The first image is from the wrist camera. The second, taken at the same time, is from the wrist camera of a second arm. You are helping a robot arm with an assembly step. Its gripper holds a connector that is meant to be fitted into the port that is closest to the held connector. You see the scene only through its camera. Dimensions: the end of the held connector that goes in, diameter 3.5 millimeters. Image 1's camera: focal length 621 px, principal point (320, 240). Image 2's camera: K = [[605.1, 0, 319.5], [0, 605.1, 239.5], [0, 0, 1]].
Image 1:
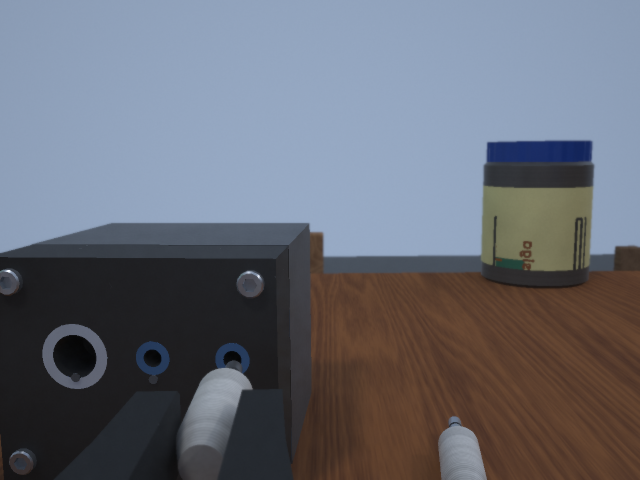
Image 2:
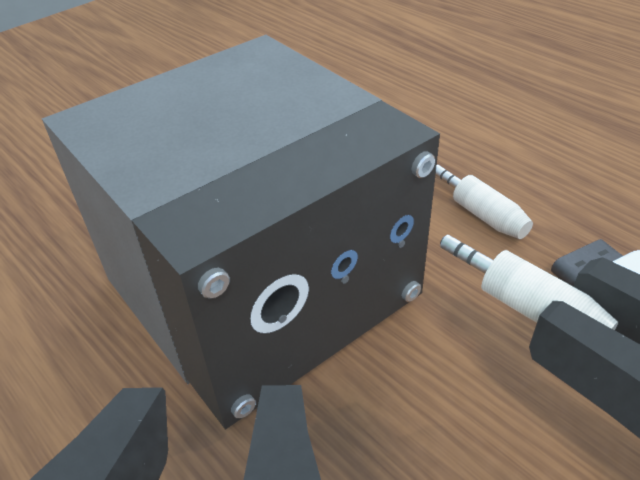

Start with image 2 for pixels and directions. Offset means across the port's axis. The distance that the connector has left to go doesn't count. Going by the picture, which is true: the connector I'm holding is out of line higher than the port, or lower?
higher
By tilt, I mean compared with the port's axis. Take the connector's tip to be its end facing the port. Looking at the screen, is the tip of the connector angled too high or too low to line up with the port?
Too low
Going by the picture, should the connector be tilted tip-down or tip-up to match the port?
tip-up
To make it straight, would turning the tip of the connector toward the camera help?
No
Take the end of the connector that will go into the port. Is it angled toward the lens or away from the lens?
Toward the lens
